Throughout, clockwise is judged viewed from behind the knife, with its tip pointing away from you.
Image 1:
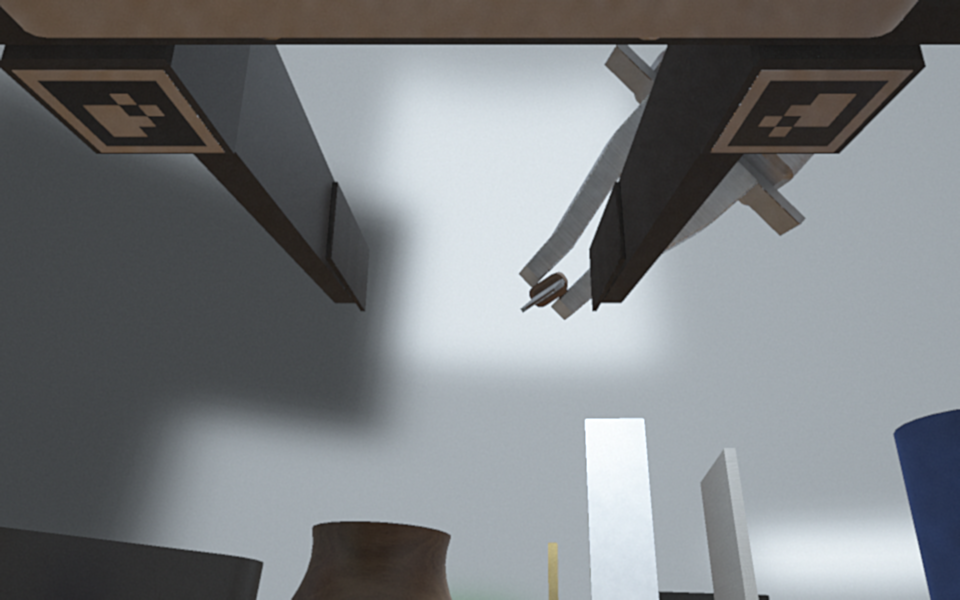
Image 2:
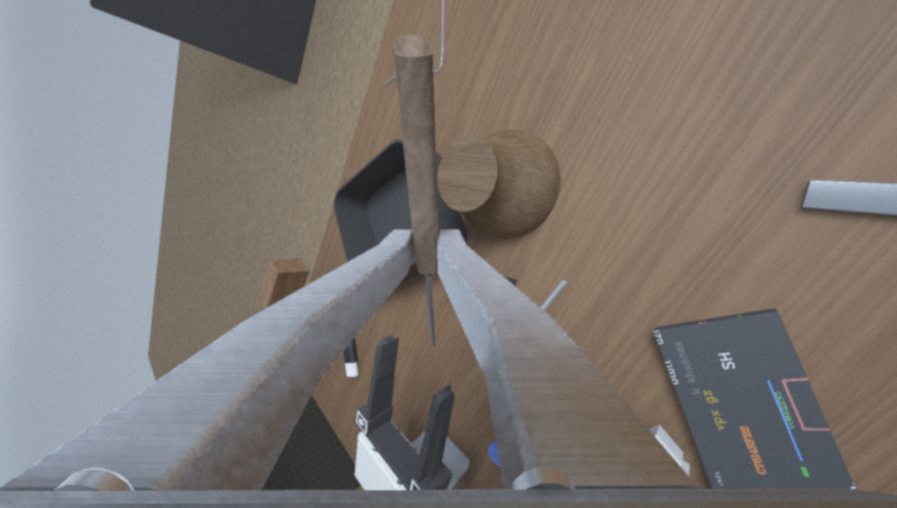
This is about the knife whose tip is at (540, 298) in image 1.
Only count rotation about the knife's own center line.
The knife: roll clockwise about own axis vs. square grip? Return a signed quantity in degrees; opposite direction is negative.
-11
